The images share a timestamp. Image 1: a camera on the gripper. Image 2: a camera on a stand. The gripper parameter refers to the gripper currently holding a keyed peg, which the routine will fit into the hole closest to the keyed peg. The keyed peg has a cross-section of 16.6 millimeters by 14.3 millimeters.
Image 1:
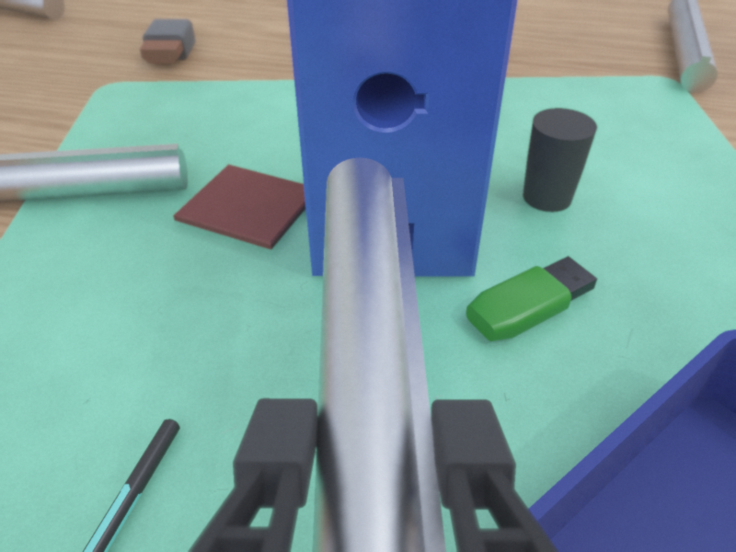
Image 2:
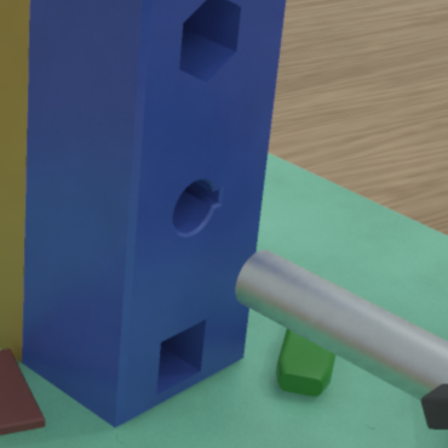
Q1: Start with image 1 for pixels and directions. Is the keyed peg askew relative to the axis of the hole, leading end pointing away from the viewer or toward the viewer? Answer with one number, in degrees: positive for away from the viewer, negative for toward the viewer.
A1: 0
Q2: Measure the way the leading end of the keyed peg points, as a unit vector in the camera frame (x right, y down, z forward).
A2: [-0.03, -0.69, 0.72]
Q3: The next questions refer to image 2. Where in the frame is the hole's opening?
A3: (195, 207)
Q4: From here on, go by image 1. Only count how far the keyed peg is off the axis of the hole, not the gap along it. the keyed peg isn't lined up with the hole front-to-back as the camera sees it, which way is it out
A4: back, away from the camera
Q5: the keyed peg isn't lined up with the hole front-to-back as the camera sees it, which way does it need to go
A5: forward, toward the camera
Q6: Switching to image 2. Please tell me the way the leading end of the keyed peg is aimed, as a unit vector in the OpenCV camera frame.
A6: [-0.76, -0.38, 0.53]
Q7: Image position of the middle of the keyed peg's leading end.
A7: (255, 277)
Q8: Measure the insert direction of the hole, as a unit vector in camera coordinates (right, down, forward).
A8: [-0.74, -0.39, 0.55]
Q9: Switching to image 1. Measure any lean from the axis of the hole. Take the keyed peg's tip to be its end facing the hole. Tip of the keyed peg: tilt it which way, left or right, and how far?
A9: 2° to the right
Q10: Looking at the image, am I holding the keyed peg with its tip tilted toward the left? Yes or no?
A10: Yes
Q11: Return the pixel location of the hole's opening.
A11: (385, 103)
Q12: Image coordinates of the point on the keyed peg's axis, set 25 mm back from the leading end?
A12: (361, 263)
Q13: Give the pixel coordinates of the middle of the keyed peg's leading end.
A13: (359, 185)
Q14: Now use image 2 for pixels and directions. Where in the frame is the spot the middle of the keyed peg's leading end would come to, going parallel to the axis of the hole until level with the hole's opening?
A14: (176, 233)
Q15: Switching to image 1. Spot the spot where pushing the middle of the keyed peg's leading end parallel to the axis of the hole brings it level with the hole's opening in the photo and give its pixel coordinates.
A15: (361, 123)
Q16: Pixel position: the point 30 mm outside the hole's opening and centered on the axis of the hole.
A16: (387, 174)
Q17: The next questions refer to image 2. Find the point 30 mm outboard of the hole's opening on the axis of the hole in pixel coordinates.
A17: (284, 255)
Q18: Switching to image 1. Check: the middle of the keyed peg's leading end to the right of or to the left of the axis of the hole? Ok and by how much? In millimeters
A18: left, 5.9 mm
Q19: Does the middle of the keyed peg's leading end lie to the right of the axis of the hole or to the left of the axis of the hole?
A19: left
